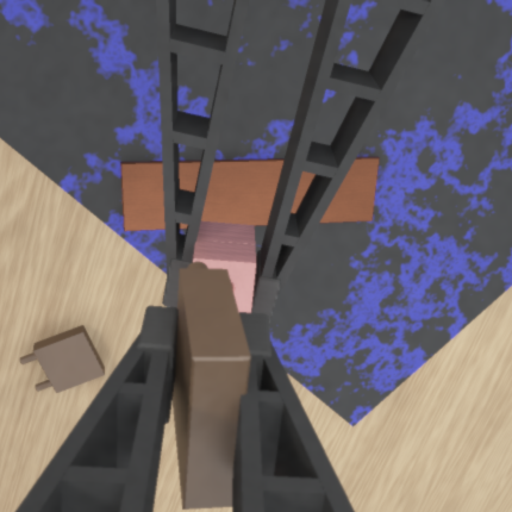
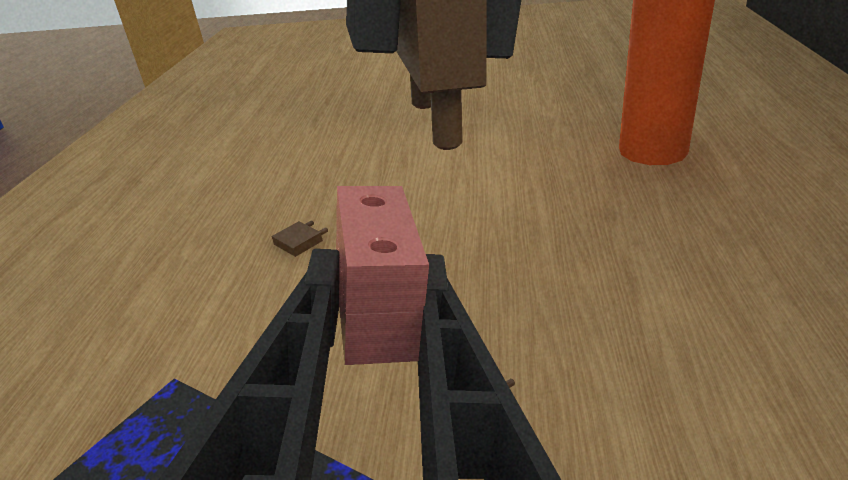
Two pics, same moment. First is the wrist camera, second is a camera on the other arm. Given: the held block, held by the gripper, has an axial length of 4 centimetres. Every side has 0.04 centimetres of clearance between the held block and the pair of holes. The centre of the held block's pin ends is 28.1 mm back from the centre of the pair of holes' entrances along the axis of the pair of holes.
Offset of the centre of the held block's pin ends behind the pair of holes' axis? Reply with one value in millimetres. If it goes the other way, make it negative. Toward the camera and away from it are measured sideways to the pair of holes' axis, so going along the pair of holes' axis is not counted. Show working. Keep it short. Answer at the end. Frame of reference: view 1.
View 1: tip at (194, 312), pair of holes at (219, 322)
View 2: tip at (434, 124), pair of holes at (378, 221)
Let g be the gap along the axis, d the offset away from view 1's camera, and s the offset to the right in view 1
s ≈ -6.0 mm
In view 1 it looks -2.0 mm out along the axis: 0.51 g + 0.86 d + 0.03 s = -2.0
In view 2 it looks 16.6 mm out along the axis: 0.89 g + 0.46 d - 0.06 s = 16.6
Solving: g = 27.9 mm, d = -18.7 mm
Final answer: -18.7
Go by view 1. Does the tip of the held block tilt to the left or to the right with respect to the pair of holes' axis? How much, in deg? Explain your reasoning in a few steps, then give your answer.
Tip at (194, 312)
30 mm back along its center line: (208, 399)
If it were straight, that would be at (185, 398)
The difference has a component of 23.3 px to the right
At about 5.74 px/mm, that's 23.3 / 5.74 = 4.1 mm
Its back end leans asin(4.1 / 30) = 8° that way, so its tip points to the left
Final answer: left, 8°
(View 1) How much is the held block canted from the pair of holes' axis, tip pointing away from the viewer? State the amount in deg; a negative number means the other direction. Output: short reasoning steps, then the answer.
If it were straight, the held block would be seen about 30° from end-on
It's seen about 31° from end-on
Its back end leans 31 - 30 = 1° away from the viewer, so its tip points toward the viewer
Final answer: -1
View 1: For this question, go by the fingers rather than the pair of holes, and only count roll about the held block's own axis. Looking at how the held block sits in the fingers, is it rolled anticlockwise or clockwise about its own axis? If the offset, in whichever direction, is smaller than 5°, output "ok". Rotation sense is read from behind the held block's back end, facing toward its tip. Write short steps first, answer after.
Across its tip, its midline runs from (184, 312) to (204, 312)
Square in the fingers, that would run from (184, 312) to (204, 312)
So it's rolled about 0°
Final answer: ok
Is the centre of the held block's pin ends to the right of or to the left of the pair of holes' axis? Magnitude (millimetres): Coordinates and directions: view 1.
left, 6.0 mm
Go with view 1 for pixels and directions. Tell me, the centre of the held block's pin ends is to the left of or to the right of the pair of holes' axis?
left
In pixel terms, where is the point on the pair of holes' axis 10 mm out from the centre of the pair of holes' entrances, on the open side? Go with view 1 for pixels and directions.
(218, 343)
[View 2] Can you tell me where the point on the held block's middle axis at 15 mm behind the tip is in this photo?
(430, 30)
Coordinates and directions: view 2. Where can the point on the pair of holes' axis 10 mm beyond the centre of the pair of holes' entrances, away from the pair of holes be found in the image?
(380, 178)
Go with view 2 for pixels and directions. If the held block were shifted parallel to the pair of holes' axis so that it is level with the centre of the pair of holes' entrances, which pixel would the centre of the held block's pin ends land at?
(421, 267)
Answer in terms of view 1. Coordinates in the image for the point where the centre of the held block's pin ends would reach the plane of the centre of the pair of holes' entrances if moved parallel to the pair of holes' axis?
(200, 255)
